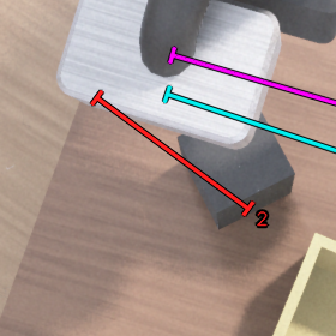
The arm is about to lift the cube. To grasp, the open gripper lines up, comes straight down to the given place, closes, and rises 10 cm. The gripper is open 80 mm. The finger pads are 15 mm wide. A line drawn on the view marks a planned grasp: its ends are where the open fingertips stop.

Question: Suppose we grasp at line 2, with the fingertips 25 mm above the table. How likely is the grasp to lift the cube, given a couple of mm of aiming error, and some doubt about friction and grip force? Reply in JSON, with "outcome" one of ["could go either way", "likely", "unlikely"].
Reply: {"outcome": "unlikely"}
